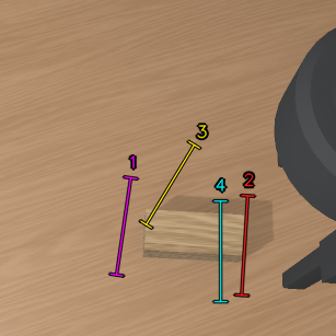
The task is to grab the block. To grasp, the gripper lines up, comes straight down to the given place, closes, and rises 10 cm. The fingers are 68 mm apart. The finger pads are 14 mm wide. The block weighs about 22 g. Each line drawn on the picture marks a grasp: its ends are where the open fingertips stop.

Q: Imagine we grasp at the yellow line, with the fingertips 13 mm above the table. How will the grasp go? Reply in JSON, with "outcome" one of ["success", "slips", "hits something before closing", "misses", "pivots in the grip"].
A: {"outcome": "hits something before closing"}
